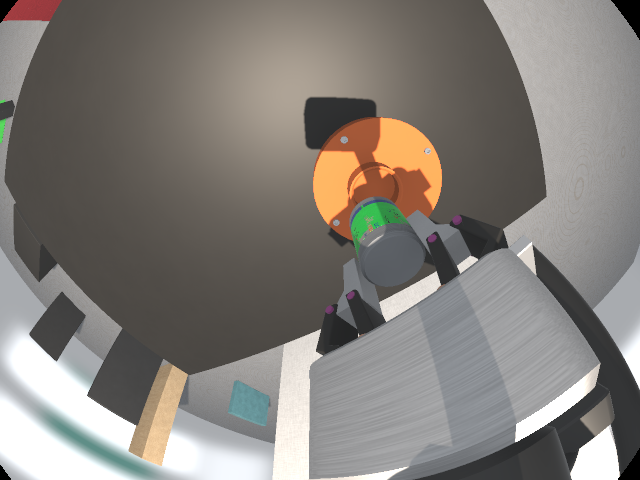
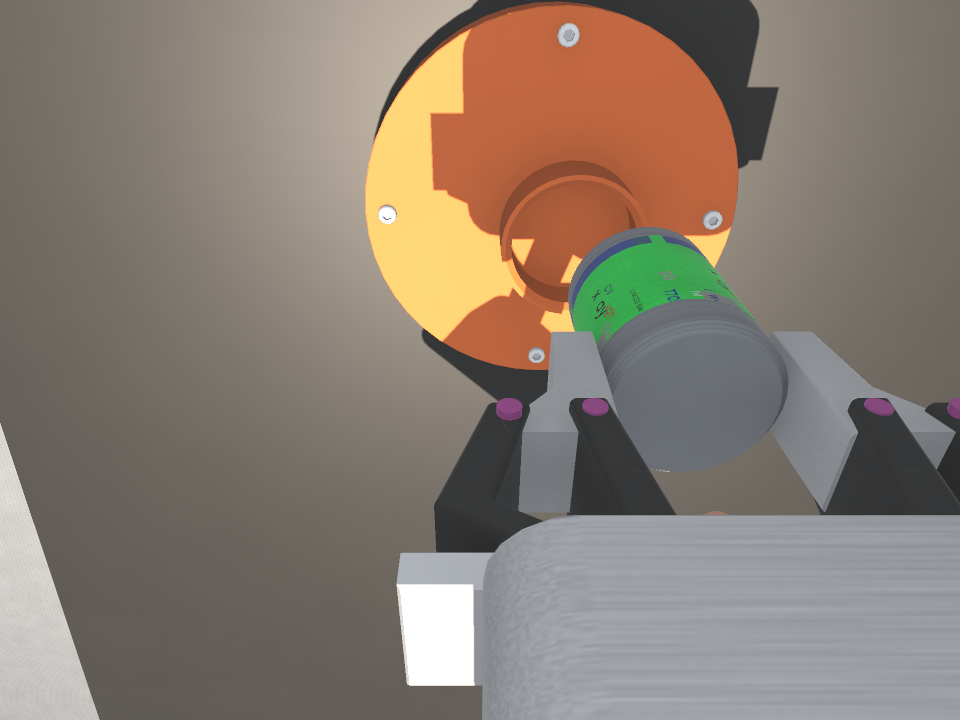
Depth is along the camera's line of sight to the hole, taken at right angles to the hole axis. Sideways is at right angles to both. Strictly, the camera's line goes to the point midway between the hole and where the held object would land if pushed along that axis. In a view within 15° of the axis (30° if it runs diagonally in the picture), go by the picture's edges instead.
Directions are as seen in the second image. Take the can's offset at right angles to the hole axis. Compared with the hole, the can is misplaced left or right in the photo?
Right
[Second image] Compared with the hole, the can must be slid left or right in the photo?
Left
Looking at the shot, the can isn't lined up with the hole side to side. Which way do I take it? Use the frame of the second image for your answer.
Left
